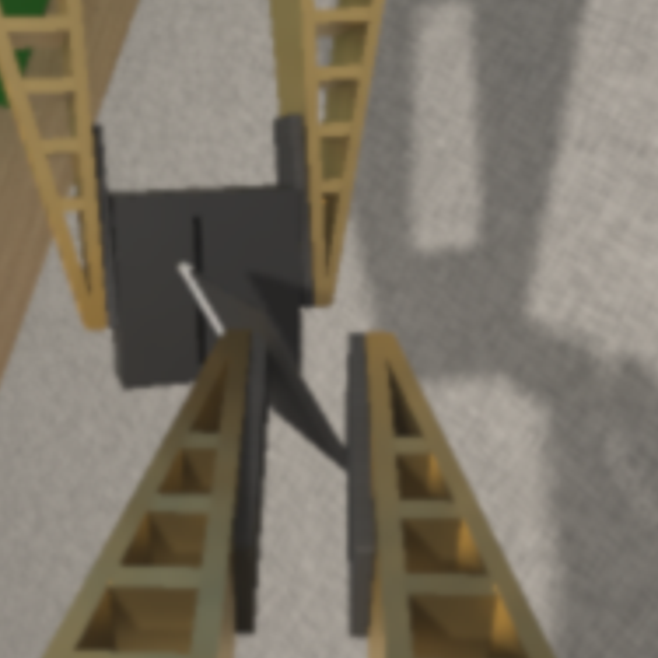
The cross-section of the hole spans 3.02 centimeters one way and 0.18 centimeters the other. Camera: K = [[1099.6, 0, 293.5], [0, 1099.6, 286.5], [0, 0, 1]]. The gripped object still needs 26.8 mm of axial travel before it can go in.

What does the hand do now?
Tilt the gripped object's tail end 3 deg left, pivoting on its tip. Turn it 28 deg clockwise, as seen from its tail end. Shift the gripped object 2.1 mm right and 2.7 mm up in the image. Then guide it straight in.

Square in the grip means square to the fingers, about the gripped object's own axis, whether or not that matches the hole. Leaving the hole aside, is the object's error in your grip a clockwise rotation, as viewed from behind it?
No

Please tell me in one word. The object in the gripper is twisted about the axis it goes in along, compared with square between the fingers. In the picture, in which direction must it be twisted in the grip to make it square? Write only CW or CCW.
CW

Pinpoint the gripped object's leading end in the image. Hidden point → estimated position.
(217, 330)

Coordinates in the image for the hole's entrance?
(200, 291)

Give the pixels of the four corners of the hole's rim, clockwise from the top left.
(193, 217), (202, 217), (207, 363), (199, 364)

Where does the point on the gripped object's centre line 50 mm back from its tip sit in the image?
(309, 396)

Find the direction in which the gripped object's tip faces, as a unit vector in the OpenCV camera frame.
[-0.32, -0.14, 0.94]

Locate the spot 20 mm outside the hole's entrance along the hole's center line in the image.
(220, 308)

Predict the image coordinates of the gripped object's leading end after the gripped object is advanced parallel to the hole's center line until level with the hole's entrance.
(190, 305)

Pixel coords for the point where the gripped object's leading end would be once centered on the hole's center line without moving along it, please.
(228, 314)
